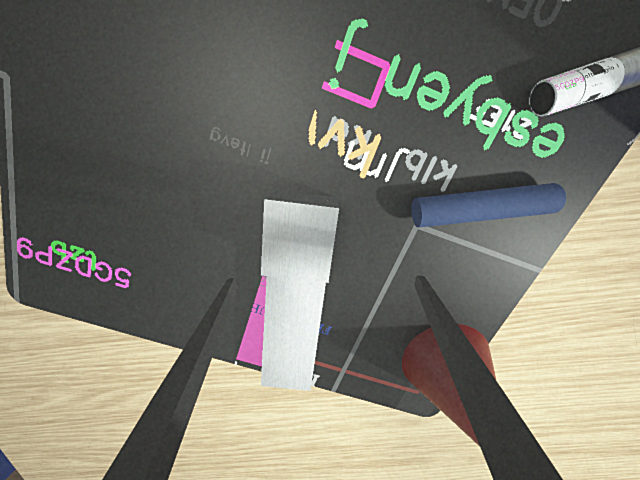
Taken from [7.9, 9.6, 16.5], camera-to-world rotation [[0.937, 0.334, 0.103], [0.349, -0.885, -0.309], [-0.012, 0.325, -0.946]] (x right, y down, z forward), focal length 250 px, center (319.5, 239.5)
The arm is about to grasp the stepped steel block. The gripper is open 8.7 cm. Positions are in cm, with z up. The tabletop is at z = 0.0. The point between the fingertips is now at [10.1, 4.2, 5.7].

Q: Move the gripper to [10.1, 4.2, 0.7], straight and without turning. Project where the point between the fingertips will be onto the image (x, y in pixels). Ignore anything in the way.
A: [324, 246]

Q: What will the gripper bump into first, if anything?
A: Nothing

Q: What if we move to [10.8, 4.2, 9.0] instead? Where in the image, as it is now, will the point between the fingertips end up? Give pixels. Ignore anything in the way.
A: [344, 331]

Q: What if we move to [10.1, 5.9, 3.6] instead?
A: [336, 236]

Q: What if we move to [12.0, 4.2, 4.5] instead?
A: [357, 282]

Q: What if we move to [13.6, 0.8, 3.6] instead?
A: [358, 328]
